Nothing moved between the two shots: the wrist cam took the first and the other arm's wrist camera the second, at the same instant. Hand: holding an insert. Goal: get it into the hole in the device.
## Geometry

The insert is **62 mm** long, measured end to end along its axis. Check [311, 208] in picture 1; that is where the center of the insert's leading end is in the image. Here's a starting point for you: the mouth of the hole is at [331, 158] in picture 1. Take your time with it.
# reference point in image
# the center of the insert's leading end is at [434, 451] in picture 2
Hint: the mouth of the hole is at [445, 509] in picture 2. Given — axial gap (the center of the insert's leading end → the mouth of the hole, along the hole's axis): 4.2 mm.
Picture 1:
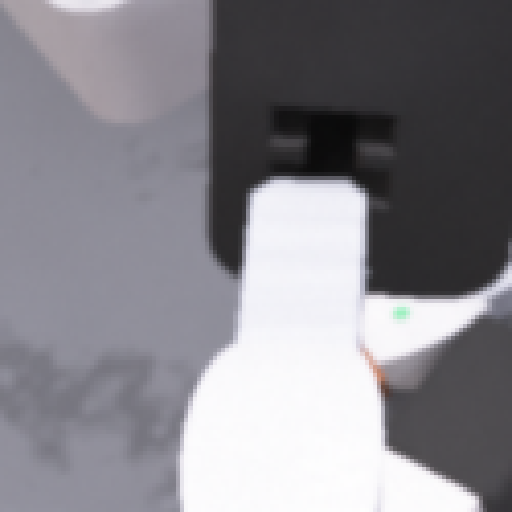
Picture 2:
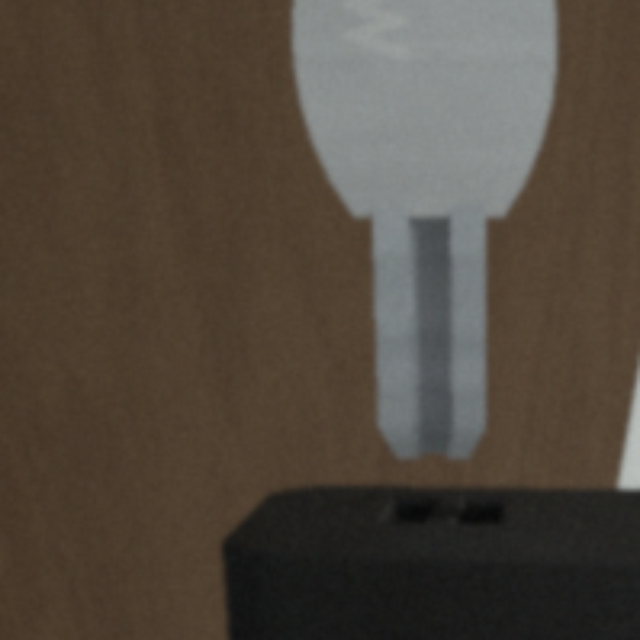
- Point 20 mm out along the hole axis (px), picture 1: [316, 373]
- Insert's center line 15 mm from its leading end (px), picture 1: [299, 371]
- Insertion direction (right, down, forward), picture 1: [0.06, -0.83, 0.56]
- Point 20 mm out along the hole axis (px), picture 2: [441, 232]
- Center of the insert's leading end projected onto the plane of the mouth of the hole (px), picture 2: [434, 506]
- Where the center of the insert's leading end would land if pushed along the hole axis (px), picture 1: [315, 166]
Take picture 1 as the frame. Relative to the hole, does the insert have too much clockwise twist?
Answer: No.
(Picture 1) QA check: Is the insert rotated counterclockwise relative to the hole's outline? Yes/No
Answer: Yes
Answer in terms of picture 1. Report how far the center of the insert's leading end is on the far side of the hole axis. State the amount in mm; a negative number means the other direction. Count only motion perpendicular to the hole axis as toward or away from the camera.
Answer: 1
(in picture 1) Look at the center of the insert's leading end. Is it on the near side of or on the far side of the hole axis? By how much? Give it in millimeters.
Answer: 1 mm to the far side
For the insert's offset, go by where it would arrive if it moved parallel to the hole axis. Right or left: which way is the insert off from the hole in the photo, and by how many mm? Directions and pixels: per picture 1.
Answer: Left, 1 mm
